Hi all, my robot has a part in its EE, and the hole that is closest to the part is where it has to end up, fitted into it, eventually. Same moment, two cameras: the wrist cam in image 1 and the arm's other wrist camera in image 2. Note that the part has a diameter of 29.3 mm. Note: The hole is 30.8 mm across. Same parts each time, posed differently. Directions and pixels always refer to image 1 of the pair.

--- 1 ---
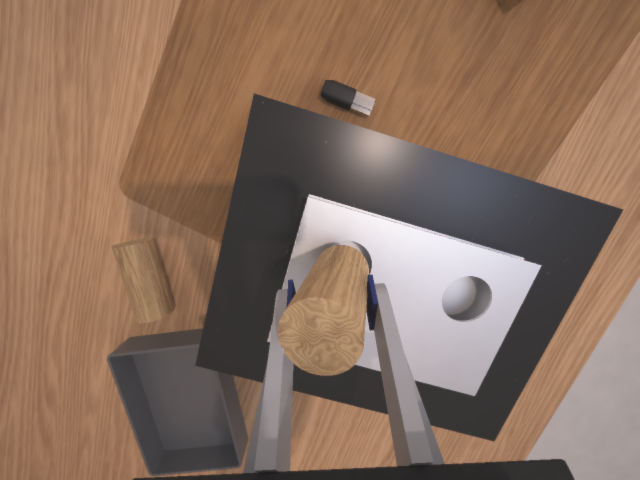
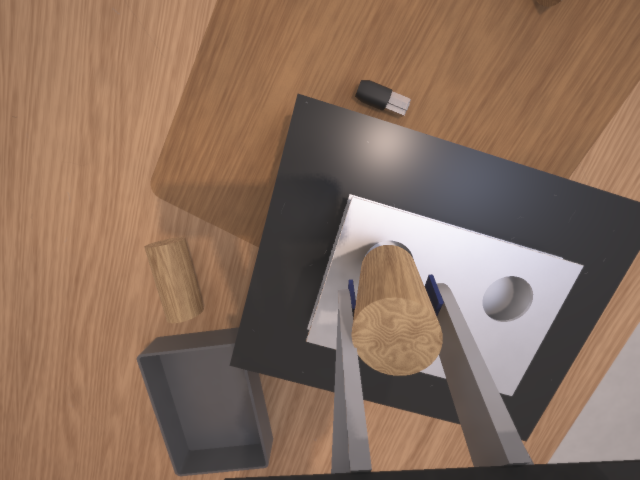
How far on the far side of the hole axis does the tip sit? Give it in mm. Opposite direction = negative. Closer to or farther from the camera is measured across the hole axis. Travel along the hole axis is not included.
-3.2
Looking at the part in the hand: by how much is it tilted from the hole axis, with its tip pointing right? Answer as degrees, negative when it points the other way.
+10
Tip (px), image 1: (341,270)
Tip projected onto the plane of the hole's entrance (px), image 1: (340,261)

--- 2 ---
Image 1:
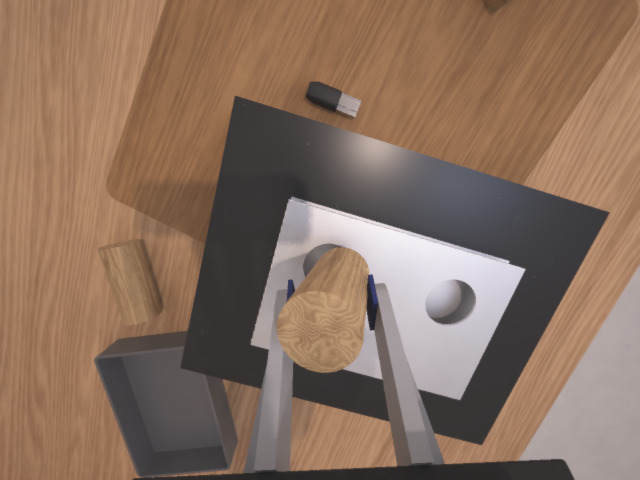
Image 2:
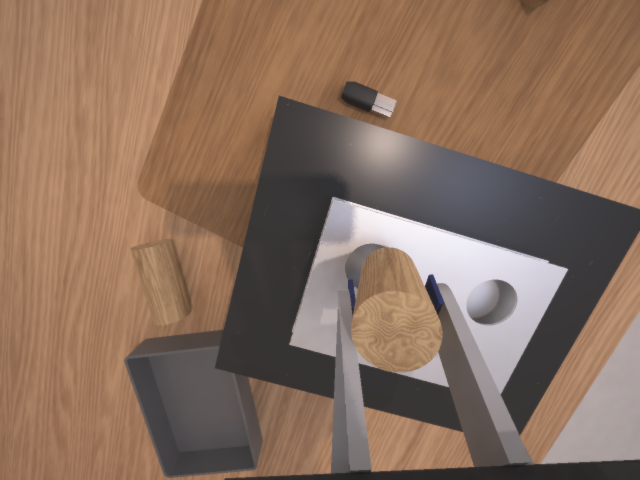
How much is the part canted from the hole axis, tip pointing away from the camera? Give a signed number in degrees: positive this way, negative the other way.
+3
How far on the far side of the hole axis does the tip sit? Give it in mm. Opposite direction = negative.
-1.5
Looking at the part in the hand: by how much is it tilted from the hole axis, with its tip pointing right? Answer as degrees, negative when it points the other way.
+10
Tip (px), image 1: (342,273)
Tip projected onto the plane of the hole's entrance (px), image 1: (340,264)

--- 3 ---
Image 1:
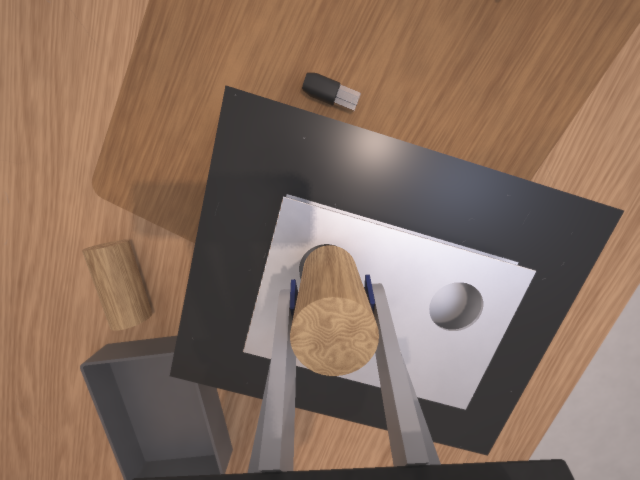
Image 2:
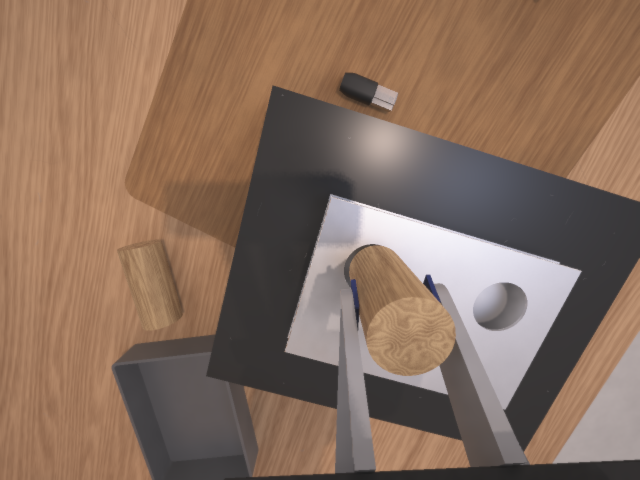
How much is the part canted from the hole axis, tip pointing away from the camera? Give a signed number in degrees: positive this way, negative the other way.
0
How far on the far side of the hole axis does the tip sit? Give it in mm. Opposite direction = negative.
-0.7
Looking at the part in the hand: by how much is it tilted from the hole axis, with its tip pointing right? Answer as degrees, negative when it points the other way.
0
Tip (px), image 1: (329,271)
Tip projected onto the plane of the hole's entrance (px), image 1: (329,269)

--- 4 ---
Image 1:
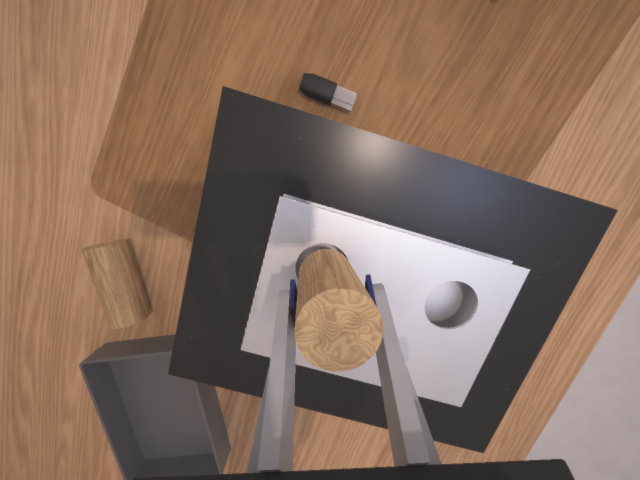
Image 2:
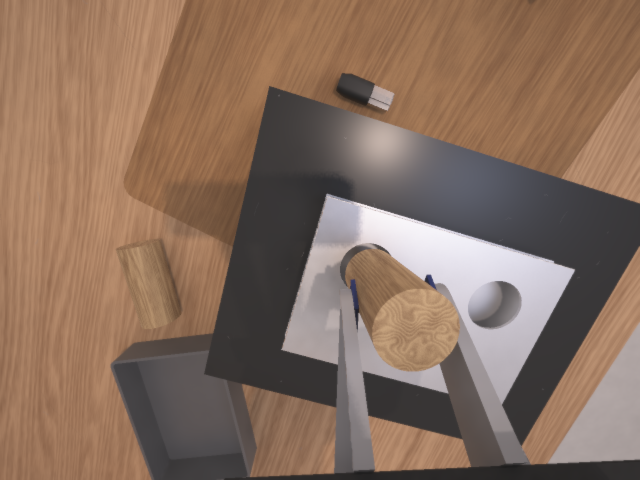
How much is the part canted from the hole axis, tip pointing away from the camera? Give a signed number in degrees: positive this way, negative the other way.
+4
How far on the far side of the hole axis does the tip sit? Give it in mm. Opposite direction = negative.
+1.4
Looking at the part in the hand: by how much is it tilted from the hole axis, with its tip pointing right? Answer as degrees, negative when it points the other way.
-4
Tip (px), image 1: (325,274)
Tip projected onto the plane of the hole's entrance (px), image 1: (325,271)

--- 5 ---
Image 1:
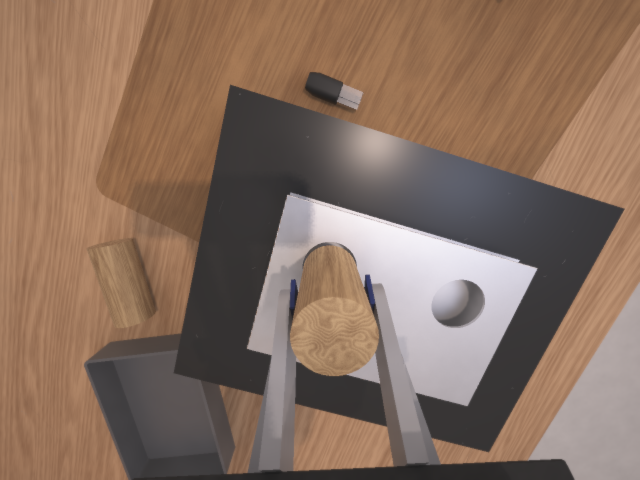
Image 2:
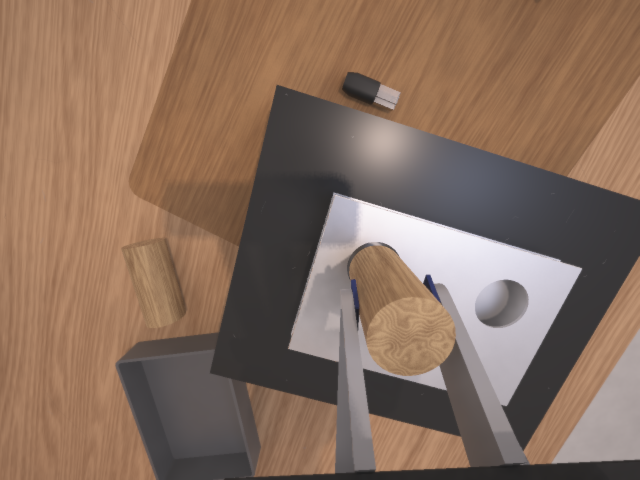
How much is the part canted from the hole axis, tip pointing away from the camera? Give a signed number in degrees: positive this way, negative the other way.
0
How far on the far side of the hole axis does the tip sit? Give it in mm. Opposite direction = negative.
0.0
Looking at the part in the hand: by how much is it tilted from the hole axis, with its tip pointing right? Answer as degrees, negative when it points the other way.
0
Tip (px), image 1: (329,271)
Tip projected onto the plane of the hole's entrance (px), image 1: (329,268)

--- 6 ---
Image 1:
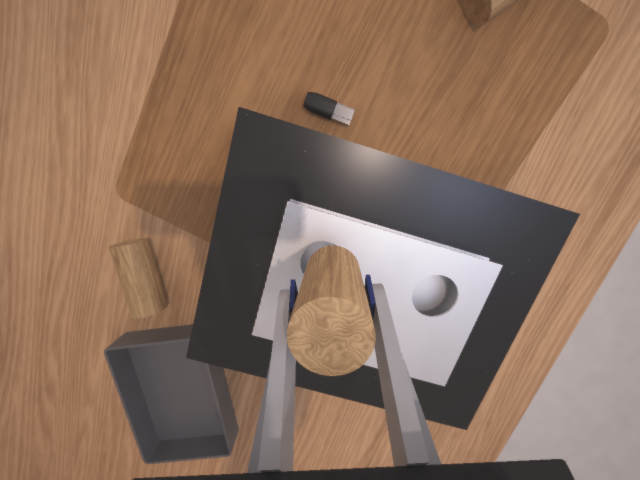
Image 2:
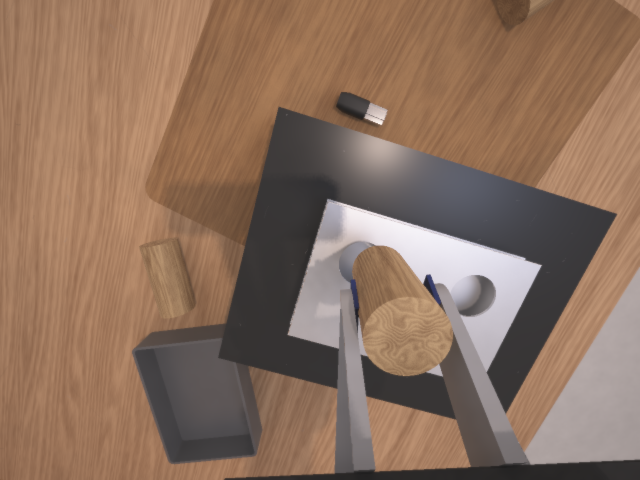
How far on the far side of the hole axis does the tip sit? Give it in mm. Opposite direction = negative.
-6.0
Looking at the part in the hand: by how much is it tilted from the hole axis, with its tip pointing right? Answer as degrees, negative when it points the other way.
+3
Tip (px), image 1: (332,271)
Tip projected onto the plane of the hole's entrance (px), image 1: (331,255)
